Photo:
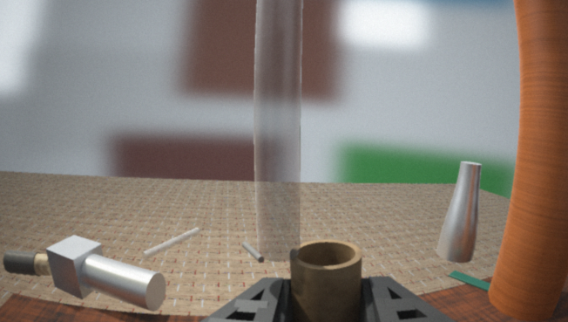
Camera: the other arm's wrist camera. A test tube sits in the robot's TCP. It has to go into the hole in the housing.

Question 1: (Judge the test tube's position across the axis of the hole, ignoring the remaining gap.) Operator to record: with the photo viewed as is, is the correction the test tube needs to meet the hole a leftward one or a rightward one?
Rightward
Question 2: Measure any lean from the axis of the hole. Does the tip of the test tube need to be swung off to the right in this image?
Yes.
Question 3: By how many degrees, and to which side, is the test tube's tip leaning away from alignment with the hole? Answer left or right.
2 degrees, left
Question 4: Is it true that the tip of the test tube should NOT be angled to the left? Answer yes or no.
yes
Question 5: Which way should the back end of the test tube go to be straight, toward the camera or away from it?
Away from the camera, by 2°.
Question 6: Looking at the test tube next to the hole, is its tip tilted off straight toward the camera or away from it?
Its tip is tilted off away from the camera.
